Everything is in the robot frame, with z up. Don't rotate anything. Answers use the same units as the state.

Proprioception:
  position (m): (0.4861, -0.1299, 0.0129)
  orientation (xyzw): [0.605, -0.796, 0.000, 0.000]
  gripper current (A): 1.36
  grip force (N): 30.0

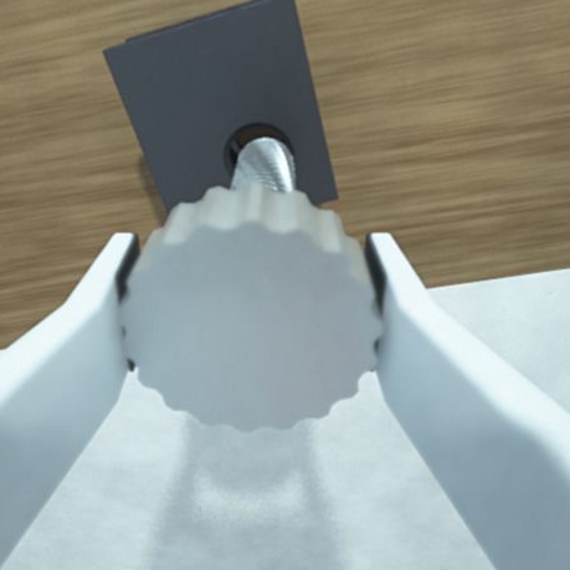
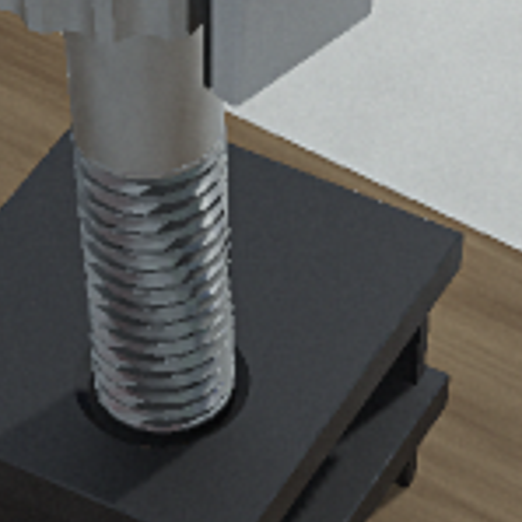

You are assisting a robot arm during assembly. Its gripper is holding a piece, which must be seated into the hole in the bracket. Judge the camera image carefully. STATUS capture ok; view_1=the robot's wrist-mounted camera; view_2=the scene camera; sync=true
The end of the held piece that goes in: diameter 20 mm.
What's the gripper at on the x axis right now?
0.4861

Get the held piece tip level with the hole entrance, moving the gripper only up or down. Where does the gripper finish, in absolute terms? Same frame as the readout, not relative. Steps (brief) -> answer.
Now at (0.4861, -0.1299, 0.0129)
Move by (0.0000, 0.0000, -0.0023)
x: 0.4861 + 0.0000 = 0.4861
y: -0.1299 + 0.0000 = -0.1299
z: 0.0129 - 0.0023 = 0.0106
So: (0.4861, -0.1299, 0.0106)
